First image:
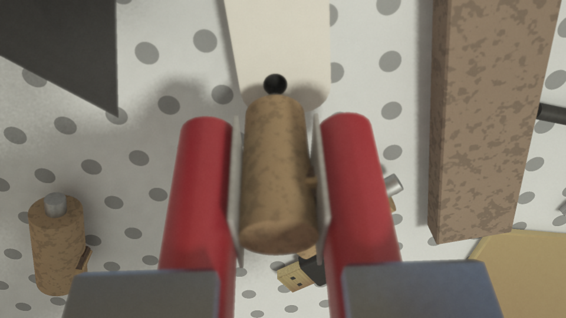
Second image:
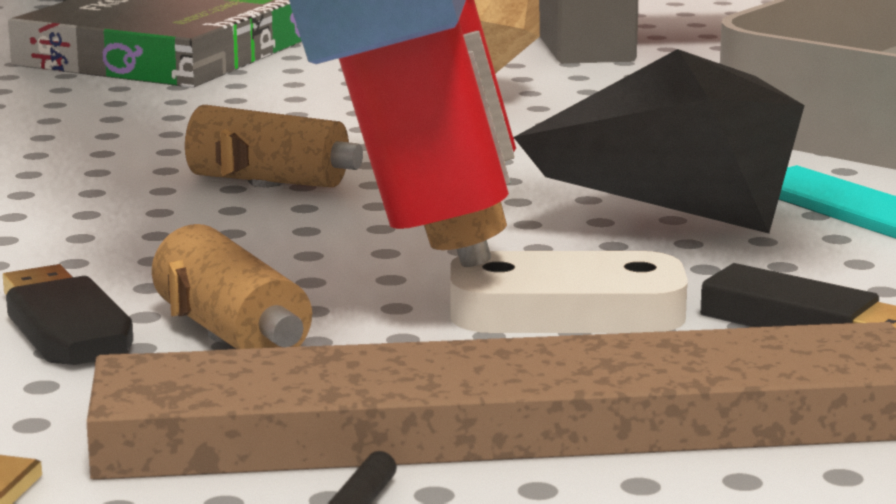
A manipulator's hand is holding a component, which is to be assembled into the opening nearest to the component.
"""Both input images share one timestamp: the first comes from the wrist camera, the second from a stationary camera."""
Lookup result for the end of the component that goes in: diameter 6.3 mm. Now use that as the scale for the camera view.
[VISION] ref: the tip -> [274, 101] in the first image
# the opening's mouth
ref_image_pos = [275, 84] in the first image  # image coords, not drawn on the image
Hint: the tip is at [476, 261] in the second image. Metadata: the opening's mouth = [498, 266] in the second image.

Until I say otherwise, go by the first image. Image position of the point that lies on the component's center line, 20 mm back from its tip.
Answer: [276, 159]

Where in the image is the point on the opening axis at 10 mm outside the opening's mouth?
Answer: [276, 102]

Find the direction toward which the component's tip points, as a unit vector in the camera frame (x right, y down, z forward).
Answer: [-0.03, -0.80, 0.60]

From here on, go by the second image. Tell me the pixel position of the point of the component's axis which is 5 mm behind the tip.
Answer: [469, 237]

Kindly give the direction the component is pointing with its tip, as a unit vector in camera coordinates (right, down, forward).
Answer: [0.28, 0.92, 0.28]

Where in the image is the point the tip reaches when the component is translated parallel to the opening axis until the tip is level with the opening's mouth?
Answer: [476, 265]

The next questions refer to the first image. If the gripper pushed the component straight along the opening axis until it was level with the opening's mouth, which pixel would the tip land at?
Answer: [274, 99]

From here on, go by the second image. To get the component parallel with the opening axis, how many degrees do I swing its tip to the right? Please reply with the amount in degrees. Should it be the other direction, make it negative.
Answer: -16

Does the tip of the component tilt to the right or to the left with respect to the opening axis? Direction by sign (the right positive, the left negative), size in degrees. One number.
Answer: 16

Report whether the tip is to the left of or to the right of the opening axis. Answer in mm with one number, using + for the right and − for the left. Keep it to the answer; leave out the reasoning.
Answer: -4.4

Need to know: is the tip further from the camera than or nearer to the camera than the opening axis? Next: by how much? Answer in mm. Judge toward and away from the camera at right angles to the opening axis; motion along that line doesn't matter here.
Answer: 0.6 mm further

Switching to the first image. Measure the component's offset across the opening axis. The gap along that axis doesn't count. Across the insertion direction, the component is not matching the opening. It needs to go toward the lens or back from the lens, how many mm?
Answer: Toward the lens, 4.4 mm.

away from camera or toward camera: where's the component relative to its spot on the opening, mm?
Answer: away from camera, 4.4 mm

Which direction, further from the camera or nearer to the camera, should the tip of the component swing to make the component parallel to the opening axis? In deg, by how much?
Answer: 16° further
